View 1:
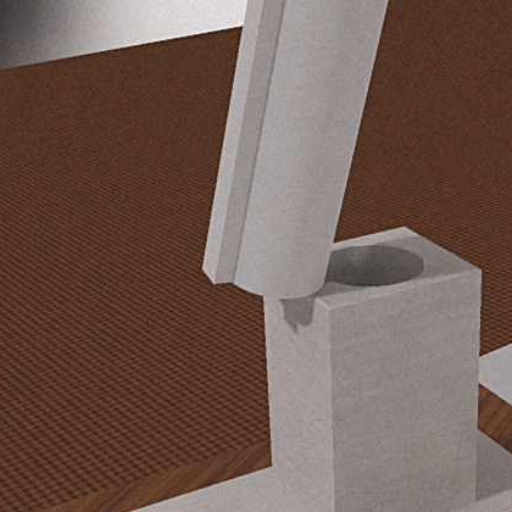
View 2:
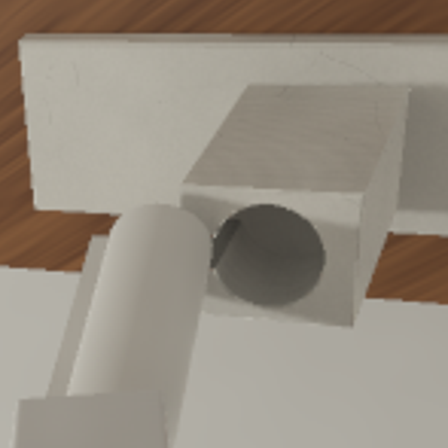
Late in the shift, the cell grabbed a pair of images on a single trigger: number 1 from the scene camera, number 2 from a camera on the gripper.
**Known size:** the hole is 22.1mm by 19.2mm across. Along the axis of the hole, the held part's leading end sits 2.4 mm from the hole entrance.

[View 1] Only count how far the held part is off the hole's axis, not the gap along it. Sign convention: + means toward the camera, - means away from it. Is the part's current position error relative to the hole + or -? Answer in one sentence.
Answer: The error is +.
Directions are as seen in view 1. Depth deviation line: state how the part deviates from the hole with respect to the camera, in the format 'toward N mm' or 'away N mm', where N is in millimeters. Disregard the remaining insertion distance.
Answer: toward 6.9 mm
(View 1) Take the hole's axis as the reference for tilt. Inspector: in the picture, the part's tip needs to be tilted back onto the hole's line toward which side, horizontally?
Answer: Right
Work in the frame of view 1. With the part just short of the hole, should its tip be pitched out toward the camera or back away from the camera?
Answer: Out toward the camera
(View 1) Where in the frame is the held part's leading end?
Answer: (272, 269)
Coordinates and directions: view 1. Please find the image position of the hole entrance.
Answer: (369, 263)
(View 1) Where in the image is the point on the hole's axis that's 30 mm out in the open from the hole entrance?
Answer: (367, 96)
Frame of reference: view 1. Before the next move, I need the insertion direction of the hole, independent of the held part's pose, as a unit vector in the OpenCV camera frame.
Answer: [0.02, 0.91, 0.40]
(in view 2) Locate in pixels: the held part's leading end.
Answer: (160, 246)
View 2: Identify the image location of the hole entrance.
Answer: (267, 257)
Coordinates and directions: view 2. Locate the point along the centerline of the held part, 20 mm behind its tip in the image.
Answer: (142, 323)
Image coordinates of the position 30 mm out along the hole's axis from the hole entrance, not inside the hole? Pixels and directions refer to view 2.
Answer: (222, 346)
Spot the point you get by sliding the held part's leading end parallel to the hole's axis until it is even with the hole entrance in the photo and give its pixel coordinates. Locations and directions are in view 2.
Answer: (164, 240)
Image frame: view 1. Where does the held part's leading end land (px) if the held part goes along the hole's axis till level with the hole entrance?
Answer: (272, 282)
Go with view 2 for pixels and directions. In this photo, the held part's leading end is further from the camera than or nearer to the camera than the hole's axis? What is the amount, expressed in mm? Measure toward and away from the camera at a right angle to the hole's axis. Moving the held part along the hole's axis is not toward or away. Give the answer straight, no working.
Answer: 6.6 mm further
